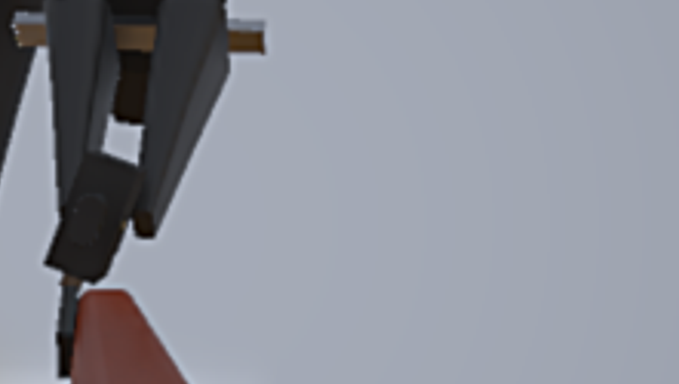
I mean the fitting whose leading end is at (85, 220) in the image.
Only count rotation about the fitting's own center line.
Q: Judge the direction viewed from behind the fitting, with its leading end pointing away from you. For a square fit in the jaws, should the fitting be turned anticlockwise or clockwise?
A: clockwise

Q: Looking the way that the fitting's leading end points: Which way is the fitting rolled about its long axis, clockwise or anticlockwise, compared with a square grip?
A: anticlockwise

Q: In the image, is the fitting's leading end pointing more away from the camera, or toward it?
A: toward

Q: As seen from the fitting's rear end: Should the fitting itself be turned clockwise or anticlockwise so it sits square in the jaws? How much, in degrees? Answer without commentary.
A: clockwise, 19 deg
